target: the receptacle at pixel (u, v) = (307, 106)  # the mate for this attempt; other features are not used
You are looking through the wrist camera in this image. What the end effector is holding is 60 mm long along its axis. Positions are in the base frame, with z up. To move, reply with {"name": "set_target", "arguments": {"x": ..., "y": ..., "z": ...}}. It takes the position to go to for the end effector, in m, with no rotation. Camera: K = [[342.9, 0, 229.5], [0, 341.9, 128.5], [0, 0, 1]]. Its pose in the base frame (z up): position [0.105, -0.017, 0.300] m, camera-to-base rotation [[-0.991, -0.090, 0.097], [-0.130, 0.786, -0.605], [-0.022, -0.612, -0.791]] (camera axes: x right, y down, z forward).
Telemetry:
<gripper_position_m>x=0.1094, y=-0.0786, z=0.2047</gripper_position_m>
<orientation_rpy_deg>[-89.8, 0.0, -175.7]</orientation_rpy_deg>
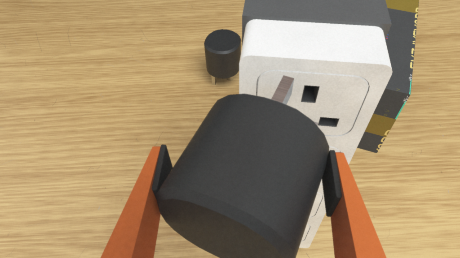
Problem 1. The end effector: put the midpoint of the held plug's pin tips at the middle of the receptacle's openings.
{"name": "set_target", "arguments": {"x": 0.0987, "y": -0.0903, "z": 0.1882}}
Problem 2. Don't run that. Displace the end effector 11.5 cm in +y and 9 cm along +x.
{"name": "set_target", "arguments": {"x": 0.1994, "y": 0.0364, "z": 0.2047}}
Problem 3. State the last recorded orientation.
[-89.8, 0.0, -175.7]
